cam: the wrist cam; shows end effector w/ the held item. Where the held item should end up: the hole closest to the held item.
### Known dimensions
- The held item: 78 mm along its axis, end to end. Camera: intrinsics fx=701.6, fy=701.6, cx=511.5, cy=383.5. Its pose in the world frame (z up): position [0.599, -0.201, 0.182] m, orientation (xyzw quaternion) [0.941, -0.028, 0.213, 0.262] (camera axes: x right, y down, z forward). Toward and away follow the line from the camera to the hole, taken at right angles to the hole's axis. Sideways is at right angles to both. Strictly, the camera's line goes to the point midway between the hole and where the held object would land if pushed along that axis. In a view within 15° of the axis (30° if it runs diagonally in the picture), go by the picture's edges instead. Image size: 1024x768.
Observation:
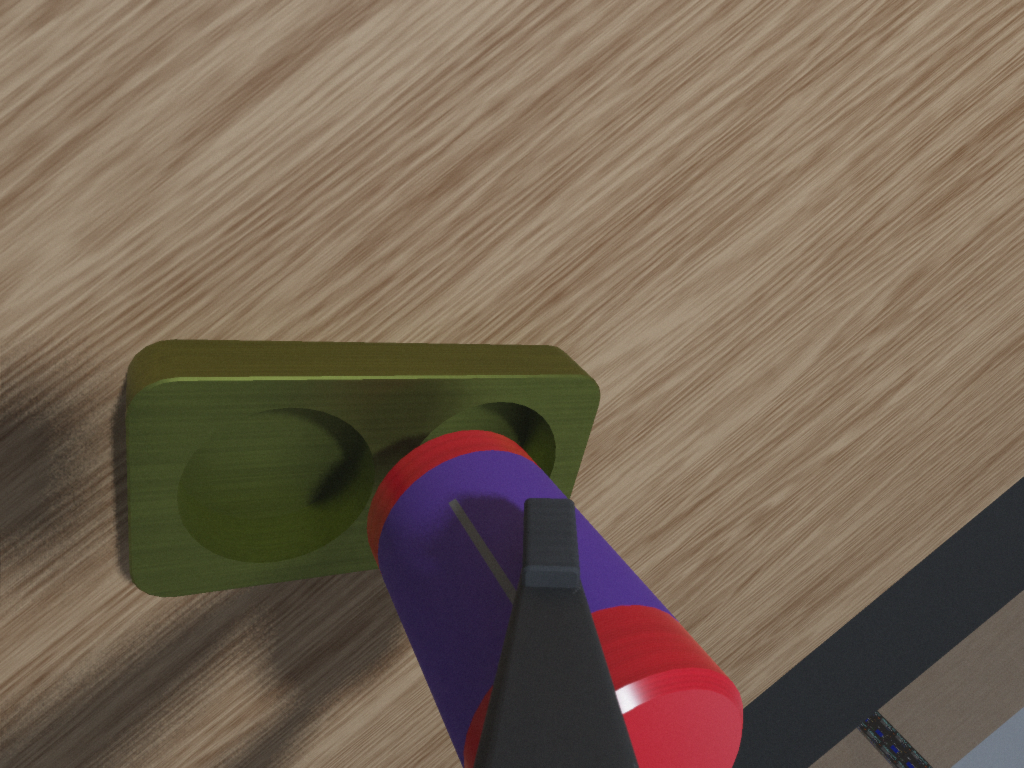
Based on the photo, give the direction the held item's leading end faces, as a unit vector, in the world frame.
[0.00, -0.09, -1.00]
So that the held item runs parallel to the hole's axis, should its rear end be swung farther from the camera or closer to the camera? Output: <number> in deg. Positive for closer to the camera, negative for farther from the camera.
-5
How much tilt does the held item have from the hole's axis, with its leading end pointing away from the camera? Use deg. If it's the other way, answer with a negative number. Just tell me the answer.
5
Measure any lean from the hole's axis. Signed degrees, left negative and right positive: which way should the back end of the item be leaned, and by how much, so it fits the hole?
-2°
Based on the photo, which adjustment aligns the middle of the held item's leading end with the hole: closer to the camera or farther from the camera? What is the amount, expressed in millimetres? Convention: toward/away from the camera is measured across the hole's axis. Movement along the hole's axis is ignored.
farther, 12 mm
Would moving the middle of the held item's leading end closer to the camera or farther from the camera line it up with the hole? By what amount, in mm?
farther, 12 mm
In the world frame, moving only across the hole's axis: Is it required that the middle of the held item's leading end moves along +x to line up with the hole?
yes
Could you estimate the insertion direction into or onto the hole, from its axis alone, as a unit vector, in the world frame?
[0.00, 0.00, -1.00]
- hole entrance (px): (482, 473)
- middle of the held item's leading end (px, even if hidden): (453, 506)
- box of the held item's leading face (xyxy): [373, 434, 526, 573]
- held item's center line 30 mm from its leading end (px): (504, 585)
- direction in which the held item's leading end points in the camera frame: [-0.42, -0.40, 0.82]
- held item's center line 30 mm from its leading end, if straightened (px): (504, 595)
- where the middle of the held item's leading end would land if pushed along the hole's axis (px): (430, 465)
